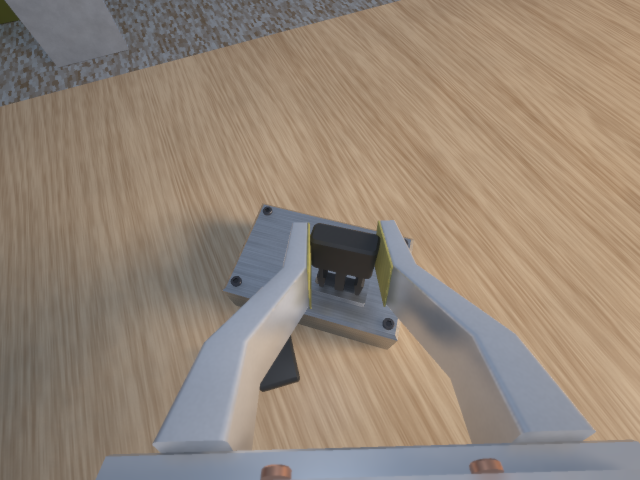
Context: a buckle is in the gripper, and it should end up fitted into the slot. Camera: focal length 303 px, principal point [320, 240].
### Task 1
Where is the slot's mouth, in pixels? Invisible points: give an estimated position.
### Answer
[338, 282]

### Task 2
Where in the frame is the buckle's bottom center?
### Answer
[340, 285]

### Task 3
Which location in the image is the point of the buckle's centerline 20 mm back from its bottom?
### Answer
[342, 262]

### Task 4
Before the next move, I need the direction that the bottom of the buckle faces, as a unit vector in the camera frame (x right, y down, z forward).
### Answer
[0.01, 0.57, 0.82]

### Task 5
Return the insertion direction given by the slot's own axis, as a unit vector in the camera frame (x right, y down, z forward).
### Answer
[0.01, 0.48, 0.88]

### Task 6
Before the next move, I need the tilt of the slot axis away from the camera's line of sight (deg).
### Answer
21

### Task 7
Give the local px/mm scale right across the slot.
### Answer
2.2

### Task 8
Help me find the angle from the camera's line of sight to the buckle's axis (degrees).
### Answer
26

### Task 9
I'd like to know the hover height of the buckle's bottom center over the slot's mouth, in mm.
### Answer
3

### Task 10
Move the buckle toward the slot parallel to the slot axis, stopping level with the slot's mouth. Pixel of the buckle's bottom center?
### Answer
[340, 287]

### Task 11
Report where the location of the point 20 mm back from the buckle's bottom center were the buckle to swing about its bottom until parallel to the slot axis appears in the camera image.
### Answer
[342, 267]

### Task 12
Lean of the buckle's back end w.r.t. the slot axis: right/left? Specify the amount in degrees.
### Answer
1 deg left

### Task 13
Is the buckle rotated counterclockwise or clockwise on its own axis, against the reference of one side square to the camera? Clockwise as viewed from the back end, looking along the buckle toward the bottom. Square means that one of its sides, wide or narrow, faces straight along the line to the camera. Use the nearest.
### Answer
clockwise

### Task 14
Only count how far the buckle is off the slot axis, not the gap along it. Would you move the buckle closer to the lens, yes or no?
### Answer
No

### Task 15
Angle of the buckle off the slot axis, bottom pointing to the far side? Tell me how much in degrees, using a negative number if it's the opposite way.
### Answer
-6

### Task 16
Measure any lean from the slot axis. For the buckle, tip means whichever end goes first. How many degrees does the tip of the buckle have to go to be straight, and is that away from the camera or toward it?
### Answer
6°, away from the camera

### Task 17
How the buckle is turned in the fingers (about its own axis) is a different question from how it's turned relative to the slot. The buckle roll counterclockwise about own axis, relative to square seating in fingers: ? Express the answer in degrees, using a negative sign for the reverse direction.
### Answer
-16
